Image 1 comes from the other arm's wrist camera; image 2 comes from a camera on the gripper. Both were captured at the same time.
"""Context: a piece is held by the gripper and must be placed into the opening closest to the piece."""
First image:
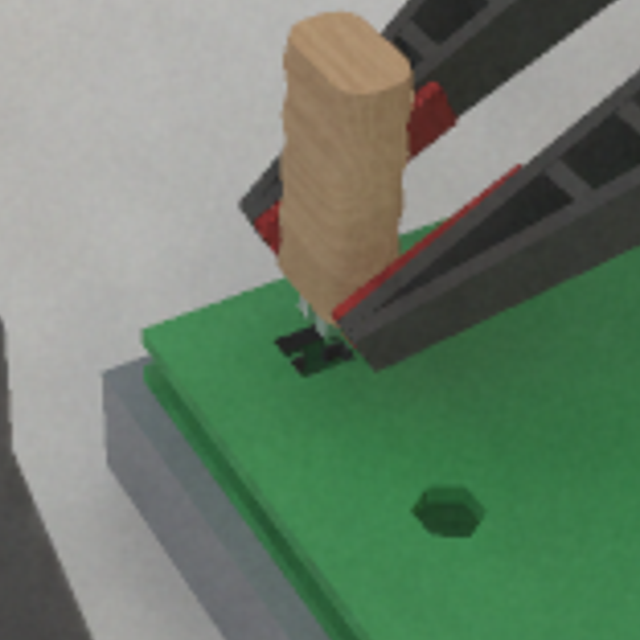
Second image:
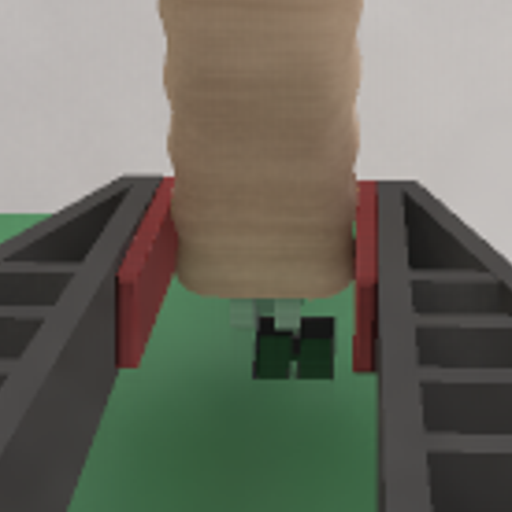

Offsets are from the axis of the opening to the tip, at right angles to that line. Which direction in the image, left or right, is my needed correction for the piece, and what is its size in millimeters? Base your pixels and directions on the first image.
Left, 2.1 mm
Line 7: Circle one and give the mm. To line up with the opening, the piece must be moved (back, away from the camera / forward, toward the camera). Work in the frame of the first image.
Back, away from the camera, 1.5 mm
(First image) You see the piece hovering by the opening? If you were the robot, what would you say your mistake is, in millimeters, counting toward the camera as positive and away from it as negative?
+1.5 mm
